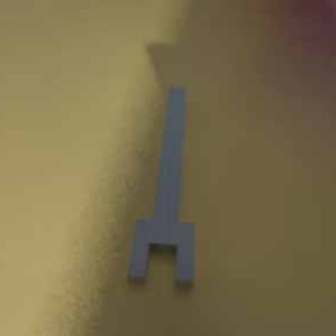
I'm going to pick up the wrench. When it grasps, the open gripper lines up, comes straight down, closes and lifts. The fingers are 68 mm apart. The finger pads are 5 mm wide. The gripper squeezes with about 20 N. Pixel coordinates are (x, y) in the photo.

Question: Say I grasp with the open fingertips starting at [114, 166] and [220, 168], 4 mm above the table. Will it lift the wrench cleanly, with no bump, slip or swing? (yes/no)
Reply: yes
